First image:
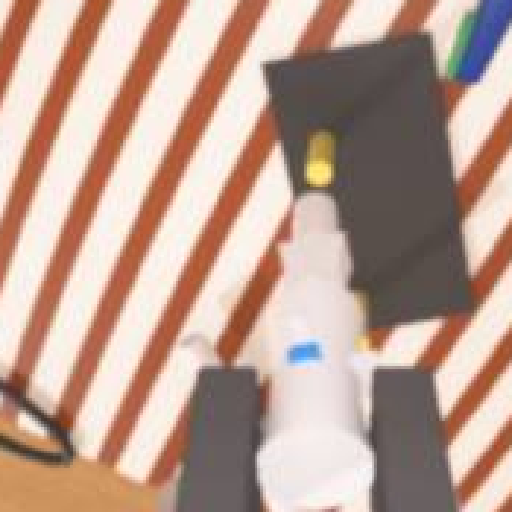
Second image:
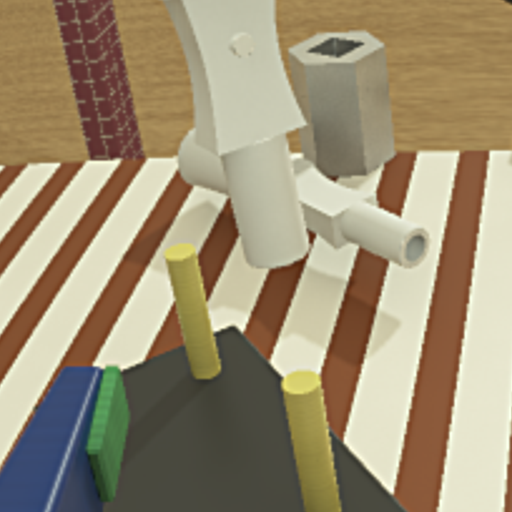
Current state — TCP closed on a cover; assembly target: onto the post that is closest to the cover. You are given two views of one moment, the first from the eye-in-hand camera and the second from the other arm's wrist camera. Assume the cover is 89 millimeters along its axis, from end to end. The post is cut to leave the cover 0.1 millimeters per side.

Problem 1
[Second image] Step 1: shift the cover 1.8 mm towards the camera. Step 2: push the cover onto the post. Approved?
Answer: Not yet. Tilt the cover's tail end 3° right and 7° towards the camera, pivoting on its leading end. Then make that move, and slide it straight on.
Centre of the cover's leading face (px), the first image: [315, 211]
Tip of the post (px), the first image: [319, 173]
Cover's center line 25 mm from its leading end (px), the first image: [315, 263]
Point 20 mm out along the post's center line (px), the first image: [316, 197]
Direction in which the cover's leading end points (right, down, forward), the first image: [-0.04, -0.59, 0.81]
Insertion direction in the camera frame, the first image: [0.00, -0.47, 0.88]
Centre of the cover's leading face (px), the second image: [278, 254]
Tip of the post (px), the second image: [301, 381]
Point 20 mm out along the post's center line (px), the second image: [285, 288]
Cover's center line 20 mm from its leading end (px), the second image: [252, 142]
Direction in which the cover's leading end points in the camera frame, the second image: [0.17, 0.85, 0.50]
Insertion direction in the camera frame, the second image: [0.09, 0.79, 0.61]
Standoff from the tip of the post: 25.7 mm
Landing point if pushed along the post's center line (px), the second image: [298, 376]
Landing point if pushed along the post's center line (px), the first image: [319, 179]
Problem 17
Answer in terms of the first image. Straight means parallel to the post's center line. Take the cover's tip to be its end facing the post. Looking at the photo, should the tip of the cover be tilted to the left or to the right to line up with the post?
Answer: To the right.
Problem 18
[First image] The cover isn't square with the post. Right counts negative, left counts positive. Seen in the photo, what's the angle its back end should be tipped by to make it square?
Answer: 3°
